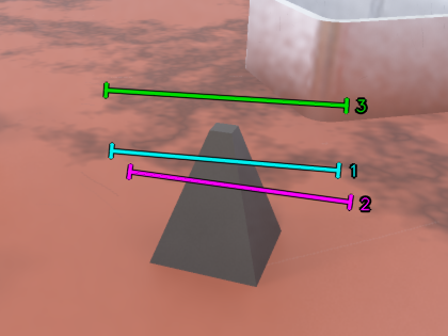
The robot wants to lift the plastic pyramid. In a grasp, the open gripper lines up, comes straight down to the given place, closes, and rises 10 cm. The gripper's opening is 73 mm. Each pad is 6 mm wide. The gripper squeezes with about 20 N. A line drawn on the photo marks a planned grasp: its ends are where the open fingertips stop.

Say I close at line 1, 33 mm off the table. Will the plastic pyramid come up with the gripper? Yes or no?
Yes
